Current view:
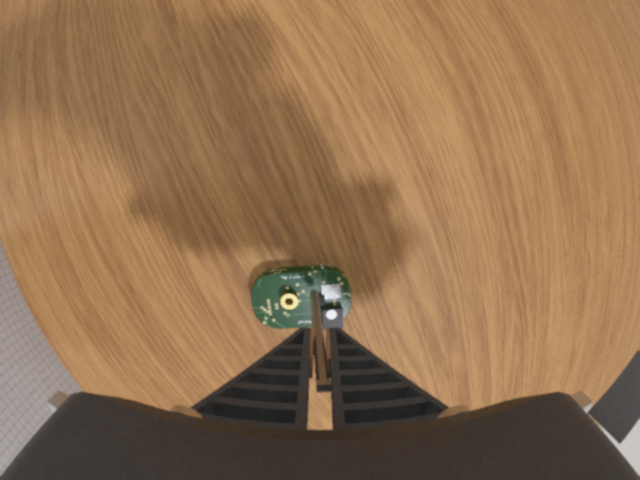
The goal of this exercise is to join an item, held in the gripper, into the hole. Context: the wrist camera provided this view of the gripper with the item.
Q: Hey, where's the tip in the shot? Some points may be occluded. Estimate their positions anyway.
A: [314, 292]
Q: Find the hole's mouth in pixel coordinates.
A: [289, 301]
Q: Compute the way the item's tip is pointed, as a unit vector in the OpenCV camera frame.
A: [-0.06, -0.26, 0.96]
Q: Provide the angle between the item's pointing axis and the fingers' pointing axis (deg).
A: 4°
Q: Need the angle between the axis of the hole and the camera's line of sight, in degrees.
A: 26°
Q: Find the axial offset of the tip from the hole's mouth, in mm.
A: 0.2 mm
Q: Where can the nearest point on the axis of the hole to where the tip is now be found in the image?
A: [289, 302]
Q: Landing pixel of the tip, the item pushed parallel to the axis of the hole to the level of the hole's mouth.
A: [314, 292]
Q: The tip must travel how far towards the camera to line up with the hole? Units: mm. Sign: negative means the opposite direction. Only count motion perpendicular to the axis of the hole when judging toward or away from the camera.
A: -4.3
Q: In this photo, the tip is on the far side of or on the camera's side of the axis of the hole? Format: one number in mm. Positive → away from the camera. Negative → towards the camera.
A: -4.3
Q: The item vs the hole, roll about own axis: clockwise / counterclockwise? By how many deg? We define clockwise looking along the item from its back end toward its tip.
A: Unclear from this view: somewhere between 28° clockwise and 4° counterclockwise. I'd look again from closer, or from another side.
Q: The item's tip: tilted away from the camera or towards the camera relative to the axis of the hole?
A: Towards
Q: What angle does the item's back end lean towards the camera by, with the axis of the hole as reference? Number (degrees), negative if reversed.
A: -2
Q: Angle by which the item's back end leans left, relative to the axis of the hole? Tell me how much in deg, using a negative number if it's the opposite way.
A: 0
